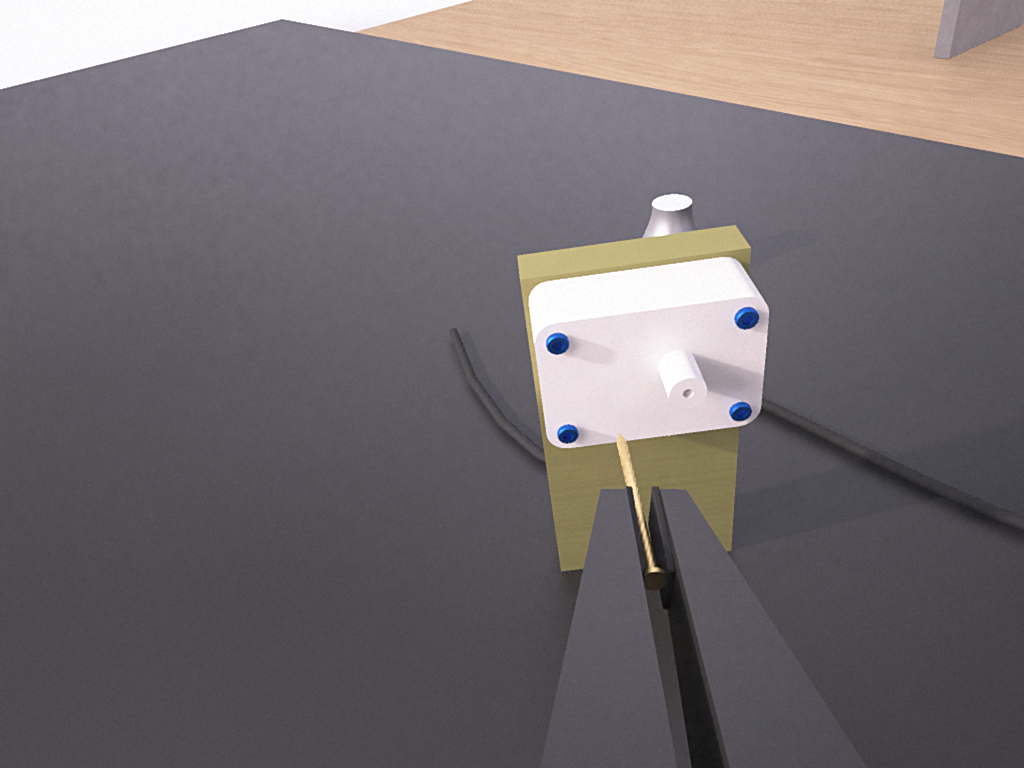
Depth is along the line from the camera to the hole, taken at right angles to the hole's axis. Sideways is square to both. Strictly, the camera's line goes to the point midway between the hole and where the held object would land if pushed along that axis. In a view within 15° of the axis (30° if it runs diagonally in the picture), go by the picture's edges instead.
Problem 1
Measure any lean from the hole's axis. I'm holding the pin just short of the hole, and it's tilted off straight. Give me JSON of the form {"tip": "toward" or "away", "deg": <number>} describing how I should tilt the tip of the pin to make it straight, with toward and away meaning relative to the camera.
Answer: {"tip": "toward", "deg": 4}

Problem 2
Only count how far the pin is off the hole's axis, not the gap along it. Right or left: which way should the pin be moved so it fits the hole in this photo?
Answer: right
